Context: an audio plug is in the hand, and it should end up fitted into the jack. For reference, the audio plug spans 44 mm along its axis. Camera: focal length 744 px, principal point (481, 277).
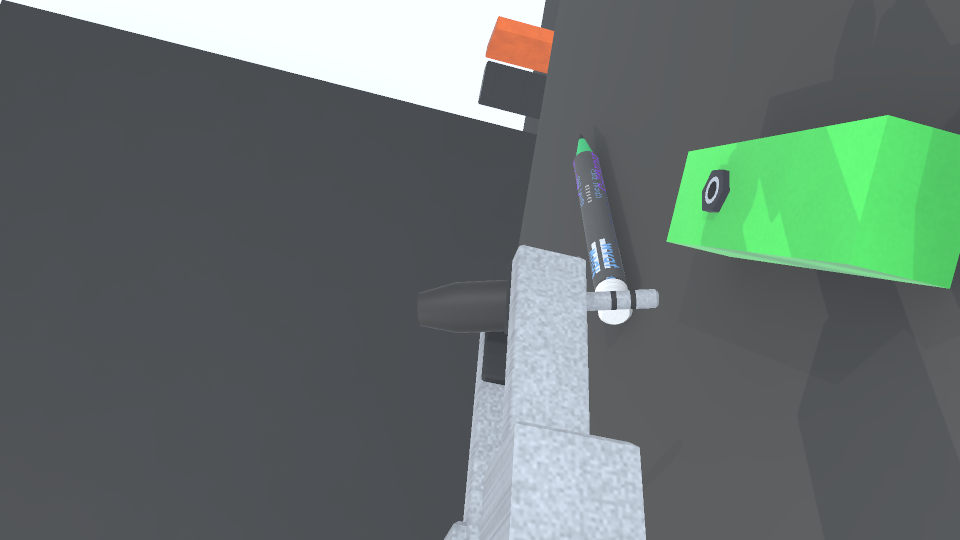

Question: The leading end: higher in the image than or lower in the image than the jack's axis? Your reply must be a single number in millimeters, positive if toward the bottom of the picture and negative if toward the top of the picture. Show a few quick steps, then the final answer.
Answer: Leading end at (658, 298), jack at (712, 190)
Gap along the axis ≈ 10.5 mm
Pushed straight in, it lands at (710, 310)
Its miss has a component of 116.9 px toward the bottom of the picture
Scale that way ≈ 5.21 px/mm
Offset = 116.9 / 5.21 = 22.4 mm
Answer: 22.4
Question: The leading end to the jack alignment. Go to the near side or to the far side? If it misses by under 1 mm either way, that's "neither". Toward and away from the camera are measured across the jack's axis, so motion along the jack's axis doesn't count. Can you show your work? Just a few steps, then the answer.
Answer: Leading end at (658, 298), jack at (712, 190)
Gap along the axis ≈ 10.5 mm
Pushed straight in, it lands at (710, 310)
Its miss has a component of 30.2 px to the near side
Scale that way ≈ 2.23 px/mm
Offset = 30.2 / 2.23 = 13.5 mm
Answer: far side
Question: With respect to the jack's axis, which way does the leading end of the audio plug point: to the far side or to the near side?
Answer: near side
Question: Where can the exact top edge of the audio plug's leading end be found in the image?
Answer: (657, 291)
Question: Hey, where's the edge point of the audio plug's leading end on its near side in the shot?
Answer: (659, 299)
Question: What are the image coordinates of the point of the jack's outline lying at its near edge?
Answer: (716, 190)
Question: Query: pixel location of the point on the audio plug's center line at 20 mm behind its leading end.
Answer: (549, 303)
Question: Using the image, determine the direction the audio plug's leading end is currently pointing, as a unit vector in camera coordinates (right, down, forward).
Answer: [1.00, -0.05, -0.06]
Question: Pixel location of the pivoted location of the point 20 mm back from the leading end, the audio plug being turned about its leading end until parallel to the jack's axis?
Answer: (554, 274)
